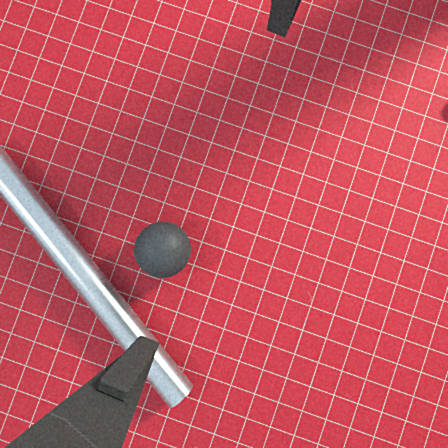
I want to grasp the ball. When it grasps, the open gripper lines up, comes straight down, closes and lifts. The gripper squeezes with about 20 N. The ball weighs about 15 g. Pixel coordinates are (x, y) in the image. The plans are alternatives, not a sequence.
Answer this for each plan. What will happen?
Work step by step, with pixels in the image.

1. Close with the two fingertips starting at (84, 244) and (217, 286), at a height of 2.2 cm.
Way in: clear.
The fingers overlap it by 1.1 cm from their tips.
They meet a corner or a slope.
That's too steep for friction to hold.
Answer: It slips out of the fingers as they lift.

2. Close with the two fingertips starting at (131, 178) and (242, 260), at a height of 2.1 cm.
Way in: clear.
Between the pads: nothing. They close 0.4 cm to the side of it.
Answer: The fingers miss it, and close on air.

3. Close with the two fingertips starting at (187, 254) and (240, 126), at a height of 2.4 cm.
Way in: a finger hits the ball at (179, 259).
Answer: A finger hits the ball on the way in.

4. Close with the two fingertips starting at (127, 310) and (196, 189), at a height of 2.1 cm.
Way in: clear.
The fingers overlap it by 1.5 cm from their tips.
Width at the pads: 3.4 cm
Once gripped, the pads press on it about 10° from head-on.
Weight: about 15 g
Center of mass: (162, 249), 0.1 cm horizontally from the middle of where it's gripped
The pads can hold that.
Answer: It's held firmly, and lifts cleanly.

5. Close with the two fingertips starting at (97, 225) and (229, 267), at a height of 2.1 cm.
Way in: clear.
The fingers overlap it by 1.5 cm from their tips.
Width at the pads: 3.4 cm
Once gripped, the pads press on it about 10° from head-on.
Weight: about 15 g
Center of mass: (162, 249), 0.2 cm horizontally from the middle of where it's gripped
The pads can hold that.
Answer: It's held firmly, and lifts cleanly.

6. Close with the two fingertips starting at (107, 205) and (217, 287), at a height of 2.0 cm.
Way in: clear.
The fingers overlap it by 1.7 cm from their tips.
Width at the pads: 3.5 cm
Once gripped, the pads press on it about 10° from head-on.
Weight: about 15 g
Center of mass: (162, 249), 0.2 cm horizontally from the middle of where it's gripped
The pads can hold that.
Answer: It's held firmly, and lifts cleanly.
